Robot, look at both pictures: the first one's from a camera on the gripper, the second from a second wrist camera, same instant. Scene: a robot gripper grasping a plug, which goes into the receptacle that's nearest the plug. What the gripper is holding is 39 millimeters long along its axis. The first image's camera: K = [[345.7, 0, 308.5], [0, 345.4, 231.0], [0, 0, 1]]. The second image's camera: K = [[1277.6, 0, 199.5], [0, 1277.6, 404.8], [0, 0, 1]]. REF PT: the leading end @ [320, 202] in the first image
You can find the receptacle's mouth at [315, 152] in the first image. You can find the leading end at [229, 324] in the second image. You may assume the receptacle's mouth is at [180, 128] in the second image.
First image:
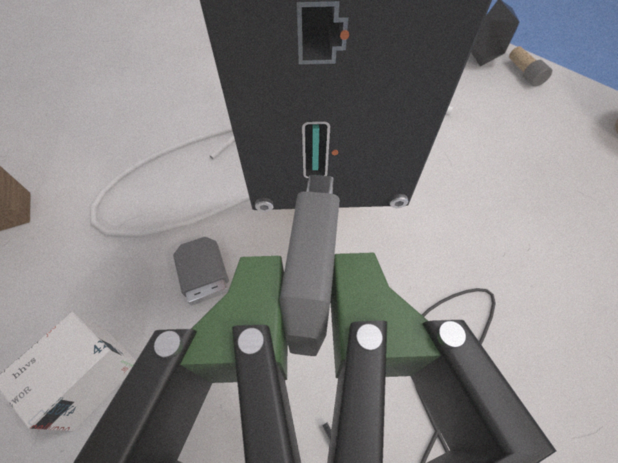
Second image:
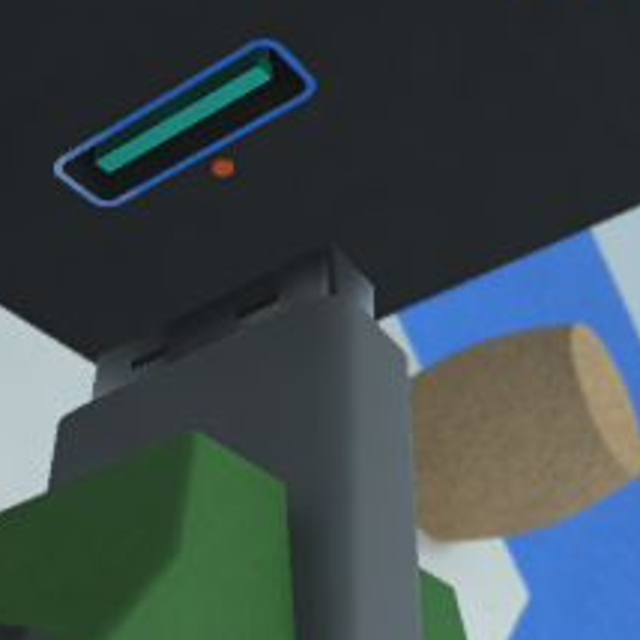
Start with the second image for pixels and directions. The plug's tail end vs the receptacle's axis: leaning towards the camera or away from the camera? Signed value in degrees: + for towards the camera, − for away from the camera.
6.9
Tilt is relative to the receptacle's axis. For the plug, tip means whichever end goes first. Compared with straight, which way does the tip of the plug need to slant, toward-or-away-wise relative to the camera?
Toward the camera
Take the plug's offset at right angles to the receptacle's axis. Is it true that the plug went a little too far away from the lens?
No
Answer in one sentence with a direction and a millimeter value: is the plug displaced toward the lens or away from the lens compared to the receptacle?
It is displaced 2.1 mm toward the lens.
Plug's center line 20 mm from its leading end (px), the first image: [312, 267]
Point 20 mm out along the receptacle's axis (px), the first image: [318, 202]
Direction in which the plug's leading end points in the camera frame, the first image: [0.12, -0.85, 0.52]
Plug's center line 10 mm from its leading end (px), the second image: [222, 427]
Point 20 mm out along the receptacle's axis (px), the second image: [185, 314]
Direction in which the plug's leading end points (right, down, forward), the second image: [0.06, -0.78, 0.62]
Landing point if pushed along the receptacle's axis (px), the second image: [218, 110]
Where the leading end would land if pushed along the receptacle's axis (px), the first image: [317, 143]
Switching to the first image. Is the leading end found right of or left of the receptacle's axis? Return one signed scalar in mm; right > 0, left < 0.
0.6
